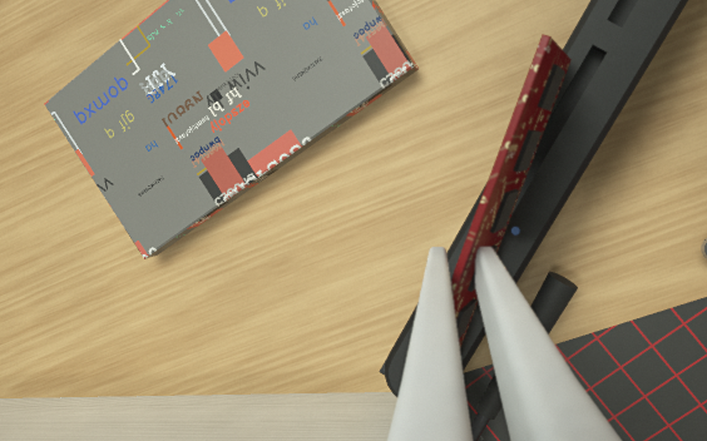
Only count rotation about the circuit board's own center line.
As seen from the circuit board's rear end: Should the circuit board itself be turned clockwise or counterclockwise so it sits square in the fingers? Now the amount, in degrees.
20° counterclockwise
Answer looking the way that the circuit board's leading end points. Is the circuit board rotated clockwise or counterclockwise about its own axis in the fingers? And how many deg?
20° clockwise
